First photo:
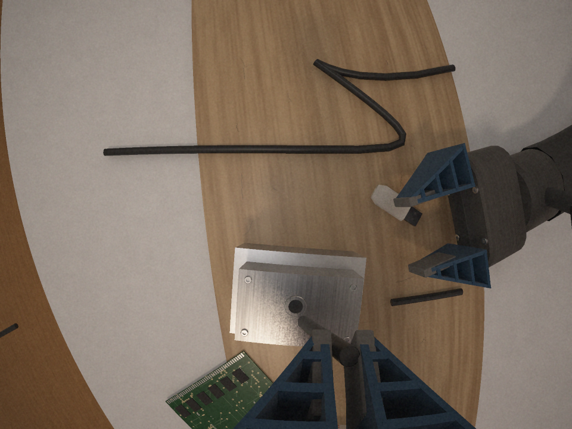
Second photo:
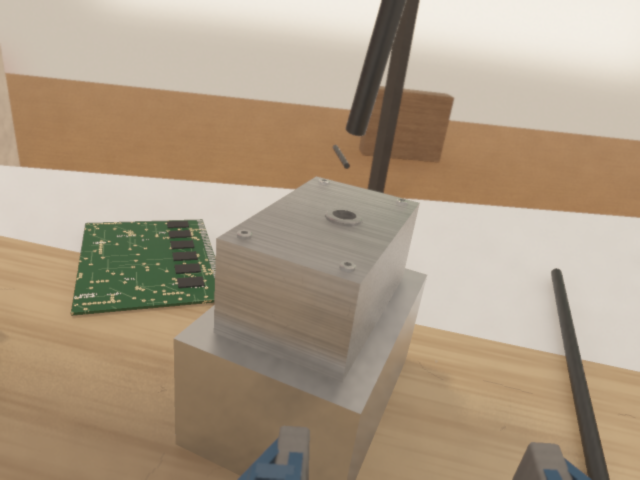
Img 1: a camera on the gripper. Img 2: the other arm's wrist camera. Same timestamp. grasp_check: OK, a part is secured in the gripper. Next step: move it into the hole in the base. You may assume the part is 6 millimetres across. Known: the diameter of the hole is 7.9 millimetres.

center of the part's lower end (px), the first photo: (303, 321)
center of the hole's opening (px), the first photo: (295, 306)
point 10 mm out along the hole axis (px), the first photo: (295, 311)
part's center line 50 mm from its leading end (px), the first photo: (333, 344)
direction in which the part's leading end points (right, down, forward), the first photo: [-0.12, 0.20, 0.97]
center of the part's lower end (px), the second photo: (355, 131)
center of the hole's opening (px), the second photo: (344, 214)
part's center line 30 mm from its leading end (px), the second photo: (386, 23)
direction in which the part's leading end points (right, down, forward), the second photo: [-0.23, 0.77, 0.59]
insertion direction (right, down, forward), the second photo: [-0.12, 0.89, 0.44]
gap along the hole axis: 27 mm
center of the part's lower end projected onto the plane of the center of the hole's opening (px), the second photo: (341, 218)
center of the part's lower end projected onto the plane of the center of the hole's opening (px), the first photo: (301, 306)
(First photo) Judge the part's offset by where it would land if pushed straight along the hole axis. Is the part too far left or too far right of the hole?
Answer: right
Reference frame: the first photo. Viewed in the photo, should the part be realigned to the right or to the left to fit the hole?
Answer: Left
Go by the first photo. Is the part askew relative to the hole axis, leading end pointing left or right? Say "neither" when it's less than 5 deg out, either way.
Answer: left
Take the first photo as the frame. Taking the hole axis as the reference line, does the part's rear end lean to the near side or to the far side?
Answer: near side
